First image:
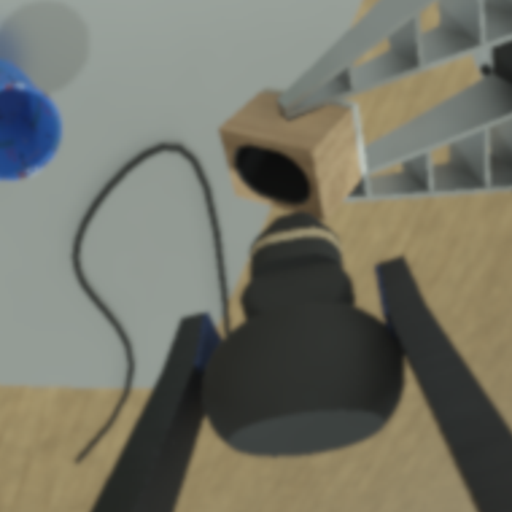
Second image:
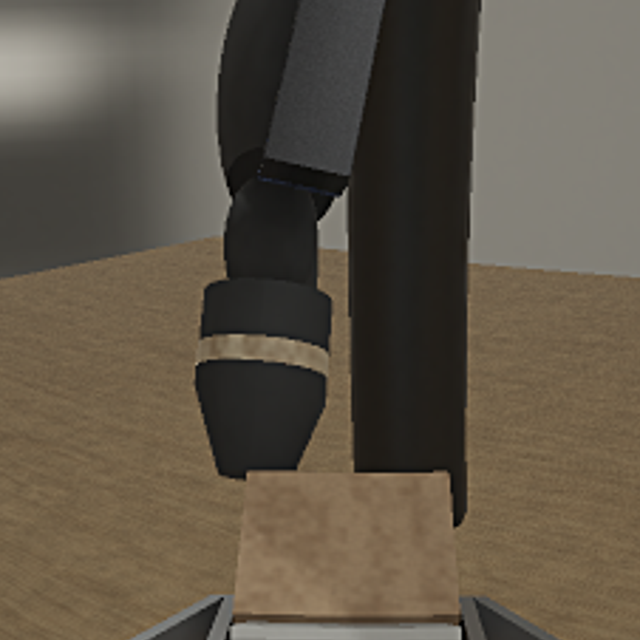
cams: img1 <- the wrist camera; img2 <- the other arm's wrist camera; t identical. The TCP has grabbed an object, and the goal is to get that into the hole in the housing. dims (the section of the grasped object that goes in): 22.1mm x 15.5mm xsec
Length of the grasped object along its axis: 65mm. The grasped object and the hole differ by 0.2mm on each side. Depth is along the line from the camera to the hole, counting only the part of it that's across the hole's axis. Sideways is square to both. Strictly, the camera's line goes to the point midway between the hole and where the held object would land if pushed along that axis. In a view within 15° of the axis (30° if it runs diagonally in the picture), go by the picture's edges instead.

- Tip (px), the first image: [293, 226]
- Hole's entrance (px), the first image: [270, 175]
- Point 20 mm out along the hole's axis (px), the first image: [224, 223]
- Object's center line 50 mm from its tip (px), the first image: [302, 374]
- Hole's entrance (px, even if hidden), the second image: [349, 547]
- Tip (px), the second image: [254, 477]
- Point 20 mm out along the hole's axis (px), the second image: [350, 428]
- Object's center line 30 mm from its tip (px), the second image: [275, 239]
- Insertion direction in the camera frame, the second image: [0.01, 0.47, -0.88]
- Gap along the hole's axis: 4.5 mm
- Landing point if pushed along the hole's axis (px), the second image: [251, 506]
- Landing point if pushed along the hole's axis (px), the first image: [303, 216]
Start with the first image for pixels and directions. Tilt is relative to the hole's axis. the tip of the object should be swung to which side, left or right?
right
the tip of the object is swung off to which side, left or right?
left
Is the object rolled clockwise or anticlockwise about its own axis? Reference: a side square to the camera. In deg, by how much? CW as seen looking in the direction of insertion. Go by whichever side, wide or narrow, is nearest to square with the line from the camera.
Anticlockwise, 9 deg
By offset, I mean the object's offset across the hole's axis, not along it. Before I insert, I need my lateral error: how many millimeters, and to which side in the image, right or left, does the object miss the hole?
13.1 mm, right
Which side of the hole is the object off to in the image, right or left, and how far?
Right, 13.1 mm
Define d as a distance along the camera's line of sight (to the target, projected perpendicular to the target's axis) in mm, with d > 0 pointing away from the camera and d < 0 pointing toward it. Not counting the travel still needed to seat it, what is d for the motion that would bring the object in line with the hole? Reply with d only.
-3.5
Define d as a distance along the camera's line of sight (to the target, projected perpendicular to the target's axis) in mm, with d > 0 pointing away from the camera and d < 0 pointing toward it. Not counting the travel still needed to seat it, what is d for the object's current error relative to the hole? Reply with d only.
3.5
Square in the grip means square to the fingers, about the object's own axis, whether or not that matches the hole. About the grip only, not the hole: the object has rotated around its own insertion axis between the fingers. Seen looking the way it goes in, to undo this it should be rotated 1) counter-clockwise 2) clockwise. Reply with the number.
1
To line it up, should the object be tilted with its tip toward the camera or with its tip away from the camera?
Tilt it 27° with its tip toward the camera.
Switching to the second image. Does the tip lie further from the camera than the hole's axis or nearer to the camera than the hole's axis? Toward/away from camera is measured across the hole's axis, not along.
Nearer
